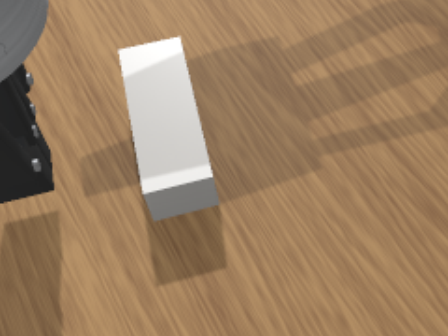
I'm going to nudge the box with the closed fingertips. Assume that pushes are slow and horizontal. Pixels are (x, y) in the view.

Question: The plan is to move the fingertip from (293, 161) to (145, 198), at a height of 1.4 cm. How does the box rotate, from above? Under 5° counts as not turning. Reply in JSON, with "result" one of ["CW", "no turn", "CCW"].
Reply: {"result": "CW"}
